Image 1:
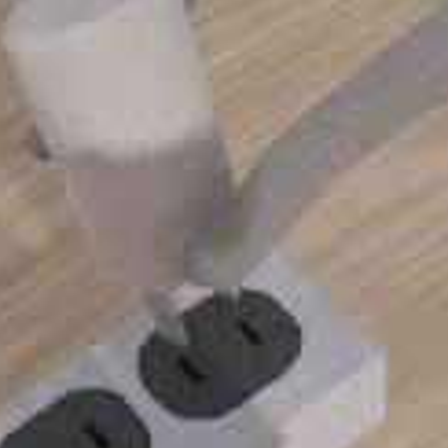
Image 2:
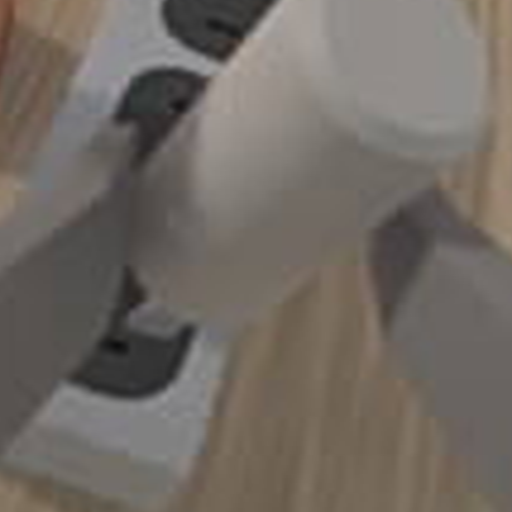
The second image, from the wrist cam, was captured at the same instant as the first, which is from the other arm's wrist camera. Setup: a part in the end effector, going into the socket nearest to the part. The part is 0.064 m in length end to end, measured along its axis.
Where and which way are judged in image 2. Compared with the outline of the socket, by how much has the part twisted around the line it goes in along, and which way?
Anticlockwise, 12°.
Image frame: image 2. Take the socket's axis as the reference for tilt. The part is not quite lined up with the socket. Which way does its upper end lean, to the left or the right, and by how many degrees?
To the right, 11°
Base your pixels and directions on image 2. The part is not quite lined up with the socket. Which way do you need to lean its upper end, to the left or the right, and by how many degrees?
To the left, 11°
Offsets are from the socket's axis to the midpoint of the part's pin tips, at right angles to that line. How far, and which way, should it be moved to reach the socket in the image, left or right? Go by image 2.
3.3 mm left
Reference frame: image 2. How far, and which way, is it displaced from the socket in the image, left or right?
3.3 mm right
